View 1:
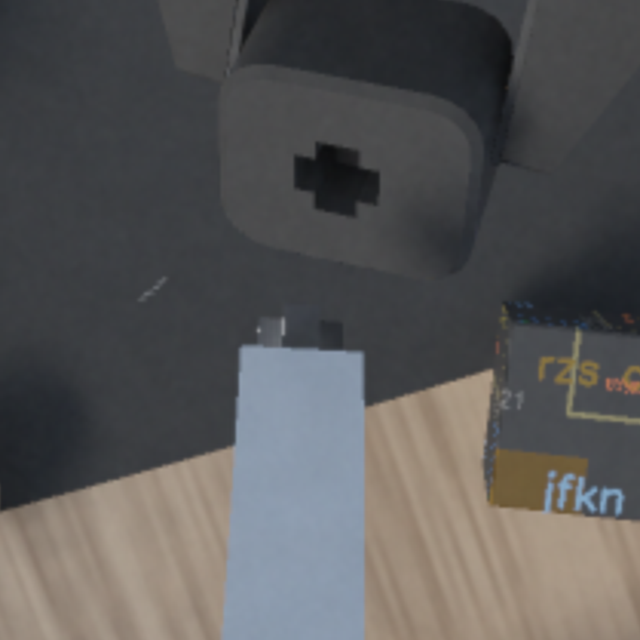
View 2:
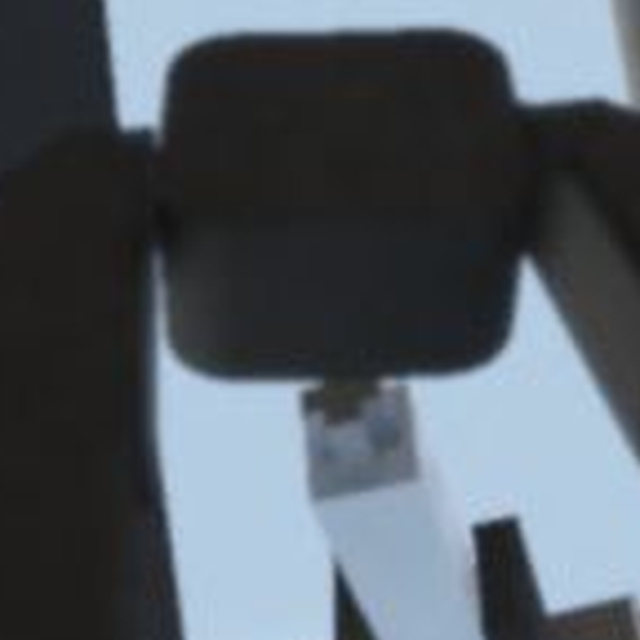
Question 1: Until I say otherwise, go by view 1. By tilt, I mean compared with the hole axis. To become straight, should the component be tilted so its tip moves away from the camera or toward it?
It should be tilted so its tip moves toward the camera.
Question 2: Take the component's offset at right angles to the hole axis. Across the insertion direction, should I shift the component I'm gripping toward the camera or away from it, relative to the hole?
I should shift it toward the camera.
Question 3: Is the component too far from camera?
Yes
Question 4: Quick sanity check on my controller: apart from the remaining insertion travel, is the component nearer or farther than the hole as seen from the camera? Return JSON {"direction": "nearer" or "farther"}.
{"direction": "farther"}
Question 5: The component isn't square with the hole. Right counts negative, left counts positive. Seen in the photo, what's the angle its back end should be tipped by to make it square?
15°
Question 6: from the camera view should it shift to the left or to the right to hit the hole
to the left
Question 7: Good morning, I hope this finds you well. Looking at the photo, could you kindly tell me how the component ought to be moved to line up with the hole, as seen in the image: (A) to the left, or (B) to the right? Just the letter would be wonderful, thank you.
A
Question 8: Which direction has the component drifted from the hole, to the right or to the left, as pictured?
It has drifted to the right.
